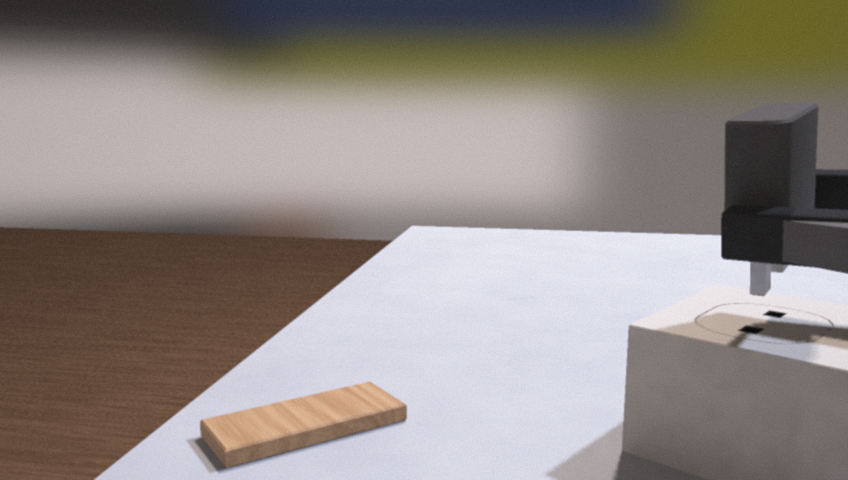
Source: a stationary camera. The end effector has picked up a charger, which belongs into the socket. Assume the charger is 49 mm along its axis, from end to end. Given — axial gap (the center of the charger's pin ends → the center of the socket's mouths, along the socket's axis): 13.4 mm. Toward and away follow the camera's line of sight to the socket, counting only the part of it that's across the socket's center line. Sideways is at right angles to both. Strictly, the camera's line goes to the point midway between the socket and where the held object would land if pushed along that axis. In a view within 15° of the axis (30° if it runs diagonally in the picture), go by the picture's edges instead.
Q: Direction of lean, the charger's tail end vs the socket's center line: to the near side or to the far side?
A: Near side

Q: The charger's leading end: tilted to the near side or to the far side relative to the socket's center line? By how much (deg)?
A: 6.4° to the far side

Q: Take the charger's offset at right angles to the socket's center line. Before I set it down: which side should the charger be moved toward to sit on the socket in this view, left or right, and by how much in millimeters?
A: Left, 0.7 millimeters

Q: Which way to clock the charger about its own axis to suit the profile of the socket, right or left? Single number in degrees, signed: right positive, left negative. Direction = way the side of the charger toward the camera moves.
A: -4.3

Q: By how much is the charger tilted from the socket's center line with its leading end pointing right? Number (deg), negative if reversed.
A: 3.1

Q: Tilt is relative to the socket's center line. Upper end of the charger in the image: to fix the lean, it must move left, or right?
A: right

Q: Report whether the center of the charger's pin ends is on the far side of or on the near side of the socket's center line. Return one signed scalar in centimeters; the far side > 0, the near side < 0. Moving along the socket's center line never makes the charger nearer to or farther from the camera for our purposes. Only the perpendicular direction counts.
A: -0.43

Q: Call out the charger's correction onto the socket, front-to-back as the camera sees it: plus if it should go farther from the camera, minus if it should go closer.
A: +4.3 mm

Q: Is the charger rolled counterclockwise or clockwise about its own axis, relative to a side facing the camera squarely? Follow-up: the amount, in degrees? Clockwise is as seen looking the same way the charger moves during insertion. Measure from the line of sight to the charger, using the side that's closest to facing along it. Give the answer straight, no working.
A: 12.0° clockwise
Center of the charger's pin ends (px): (769, 281)
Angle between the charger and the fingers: 90.0°
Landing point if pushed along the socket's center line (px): (765, 325)
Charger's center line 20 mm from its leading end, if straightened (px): (775, 212)
